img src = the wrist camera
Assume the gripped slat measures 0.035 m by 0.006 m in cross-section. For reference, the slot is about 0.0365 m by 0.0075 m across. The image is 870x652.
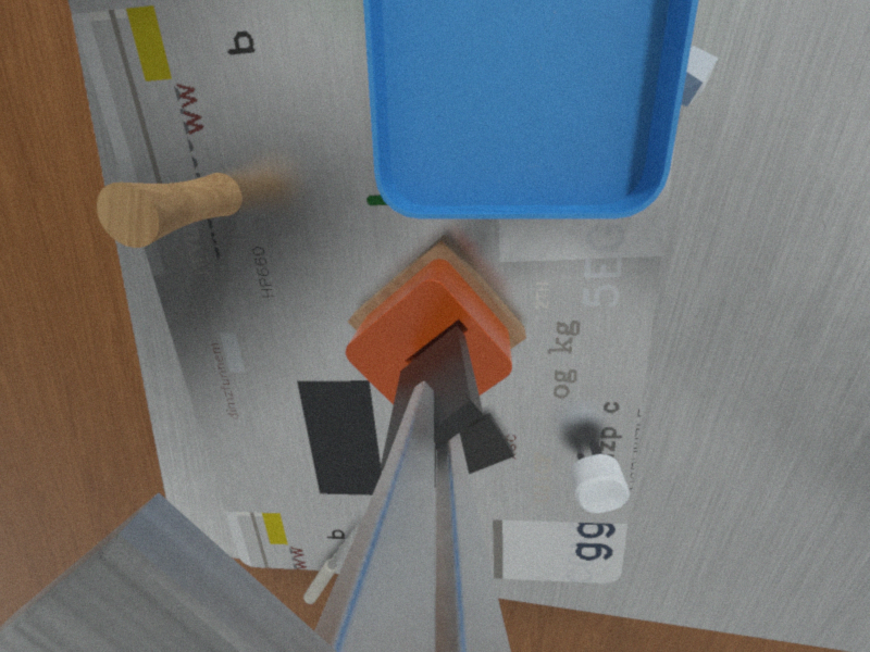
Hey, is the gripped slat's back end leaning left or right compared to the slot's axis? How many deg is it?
4° right

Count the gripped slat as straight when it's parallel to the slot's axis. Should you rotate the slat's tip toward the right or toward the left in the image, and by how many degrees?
Toward the right, 4°

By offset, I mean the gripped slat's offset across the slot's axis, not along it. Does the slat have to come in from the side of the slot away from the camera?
No

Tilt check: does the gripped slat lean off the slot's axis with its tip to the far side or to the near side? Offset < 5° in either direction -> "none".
far side

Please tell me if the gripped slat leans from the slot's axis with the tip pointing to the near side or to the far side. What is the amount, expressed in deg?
9° to the far side

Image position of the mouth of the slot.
(435, 345)

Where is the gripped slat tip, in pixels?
(432, 352)

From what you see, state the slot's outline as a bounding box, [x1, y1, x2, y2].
[404, 319, 468, 371]

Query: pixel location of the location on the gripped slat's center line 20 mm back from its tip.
(432, 366)

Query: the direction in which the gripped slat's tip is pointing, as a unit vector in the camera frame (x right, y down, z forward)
[0.00, -0.25, 0.97]

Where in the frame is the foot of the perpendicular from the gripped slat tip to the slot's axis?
(433, 356)

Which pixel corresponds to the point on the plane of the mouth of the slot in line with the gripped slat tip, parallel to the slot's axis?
(435, 342)

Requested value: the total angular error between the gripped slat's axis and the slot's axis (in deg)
10
